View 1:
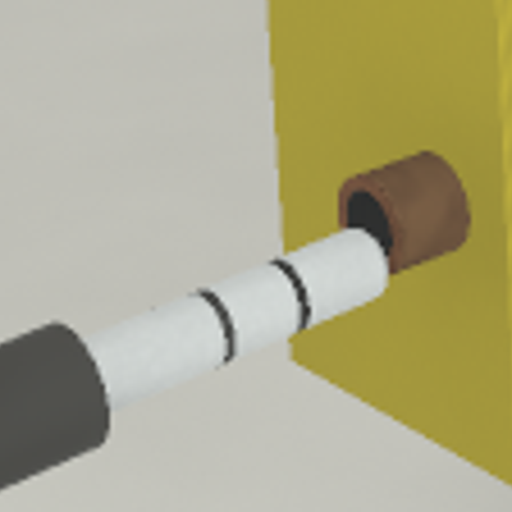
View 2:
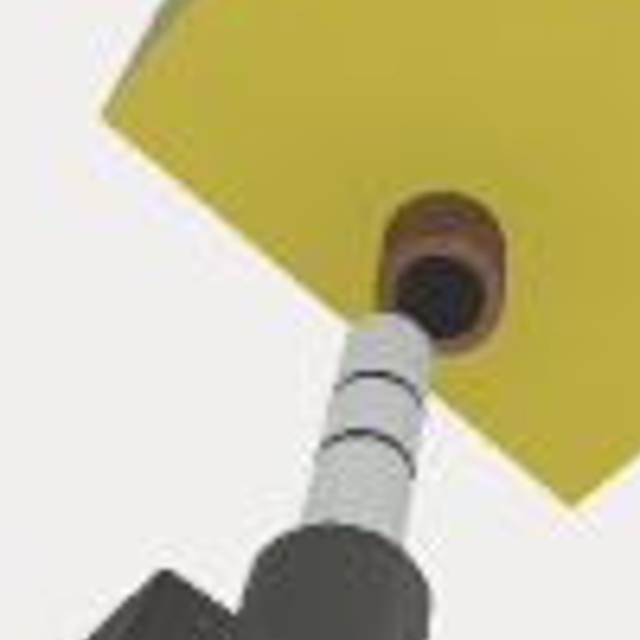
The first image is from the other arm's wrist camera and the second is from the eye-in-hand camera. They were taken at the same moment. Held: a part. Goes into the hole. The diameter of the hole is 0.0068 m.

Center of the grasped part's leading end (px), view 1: [372, 259]
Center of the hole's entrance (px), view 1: [369, 226]
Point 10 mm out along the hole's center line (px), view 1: [276, 261]
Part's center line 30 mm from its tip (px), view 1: [73, 385]
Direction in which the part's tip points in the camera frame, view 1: [0.77, -0.22, 0.60]
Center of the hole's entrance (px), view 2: [439, 298]
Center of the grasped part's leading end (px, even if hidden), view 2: [389, 349]
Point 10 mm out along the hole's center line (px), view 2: [432, 368]
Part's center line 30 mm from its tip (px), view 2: [338, 600]
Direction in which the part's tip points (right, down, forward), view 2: [0.07, -0.61, 0.79]
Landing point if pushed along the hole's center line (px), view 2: [392, 329]
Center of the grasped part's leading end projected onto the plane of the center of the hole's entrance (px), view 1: [399, 249]
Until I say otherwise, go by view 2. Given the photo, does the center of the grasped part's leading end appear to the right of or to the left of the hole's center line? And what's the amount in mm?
Left, 3 mm
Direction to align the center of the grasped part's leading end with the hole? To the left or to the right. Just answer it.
Right
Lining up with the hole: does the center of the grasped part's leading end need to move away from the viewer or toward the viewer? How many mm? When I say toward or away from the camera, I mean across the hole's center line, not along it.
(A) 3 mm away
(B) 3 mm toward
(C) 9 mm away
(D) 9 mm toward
B
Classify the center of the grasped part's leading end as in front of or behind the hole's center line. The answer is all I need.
Behind
